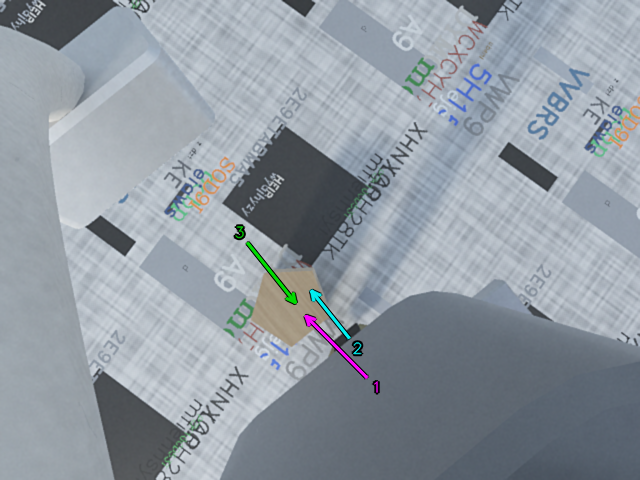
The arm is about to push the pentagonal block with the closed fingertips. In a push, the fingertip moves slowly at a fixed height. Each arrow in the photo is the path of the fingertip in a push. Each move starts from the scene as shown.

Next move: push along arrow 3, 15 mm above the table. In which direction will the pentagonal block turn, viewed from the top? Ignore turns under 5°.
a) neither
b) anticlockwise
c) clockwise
a

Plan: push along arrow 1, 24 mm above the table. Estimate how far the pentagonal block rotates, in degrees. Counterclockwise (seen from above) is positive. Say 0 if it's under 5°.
0
